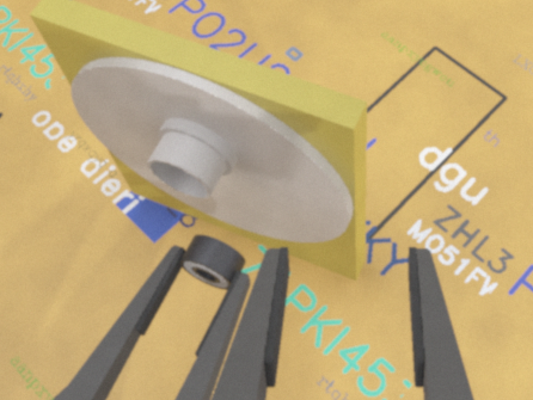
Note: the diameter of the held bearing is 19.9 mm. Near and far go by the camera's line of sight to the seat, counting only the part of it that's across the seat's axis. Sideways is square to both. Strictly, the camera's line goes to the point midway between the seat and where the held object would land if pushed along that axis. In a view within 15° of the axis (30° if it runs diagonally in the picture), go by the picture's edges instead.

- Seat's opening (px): (178, 179)
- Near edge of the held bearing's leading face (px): (225, 242)
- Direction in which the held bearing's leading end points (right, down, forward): [0.37, -0.76, 0.53]
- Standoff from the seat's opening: 9 mm
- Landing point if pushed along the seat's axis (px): (231, 227)
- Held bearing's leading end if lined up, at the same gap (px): (164, 203)

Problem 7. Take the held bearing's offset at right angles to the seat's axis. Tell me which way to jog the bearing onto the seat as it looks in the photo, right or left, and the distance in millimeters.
Left, 23 millimeters

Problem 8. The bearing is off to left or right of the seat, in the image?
Right

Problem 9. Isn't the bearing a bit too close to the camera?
No

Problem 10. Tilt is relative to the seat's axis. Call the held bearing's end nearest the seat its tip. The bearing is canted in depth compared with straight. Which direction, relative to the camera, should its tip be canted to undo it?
Toward the camera

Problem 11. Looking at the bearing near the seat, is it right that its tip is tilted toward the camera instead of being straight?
No

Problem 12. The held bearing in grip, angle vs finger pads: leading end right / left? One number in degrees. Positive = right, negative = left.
0
